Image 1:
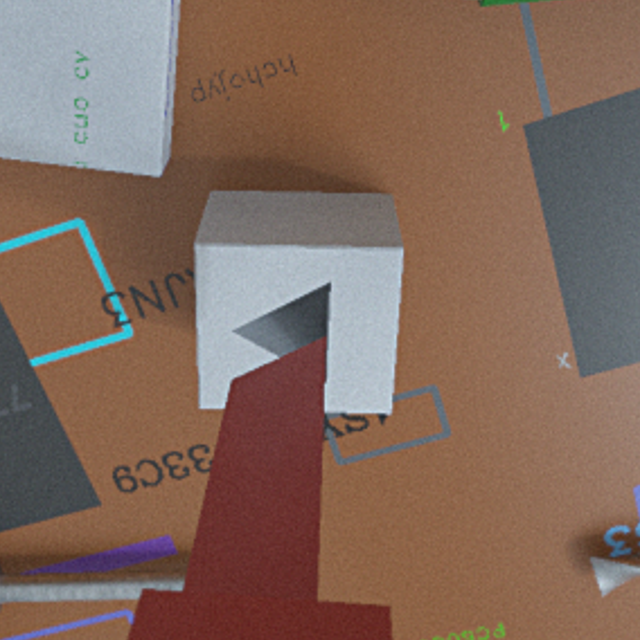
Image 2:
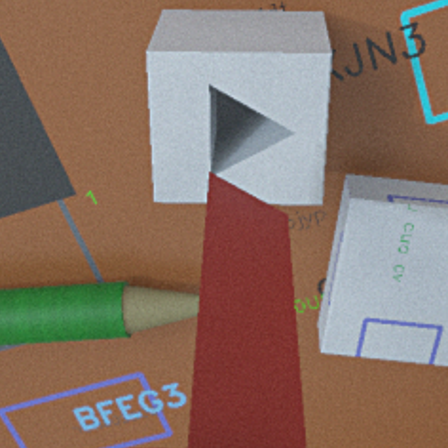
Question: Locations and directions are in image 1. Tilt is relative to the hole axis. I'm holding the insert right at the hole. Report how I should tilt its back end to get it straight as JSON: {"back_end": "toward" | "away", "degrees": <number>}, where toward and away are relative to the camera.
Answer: {"back_end": "away", "degrees": 2}
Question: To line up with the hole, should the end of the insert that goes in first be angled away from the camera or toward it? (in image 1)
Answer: toward
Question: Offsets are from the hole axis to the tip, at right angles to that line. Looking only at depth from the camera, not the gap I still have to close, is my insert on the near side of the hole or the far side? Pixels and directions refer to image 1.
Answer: It's on the near side.
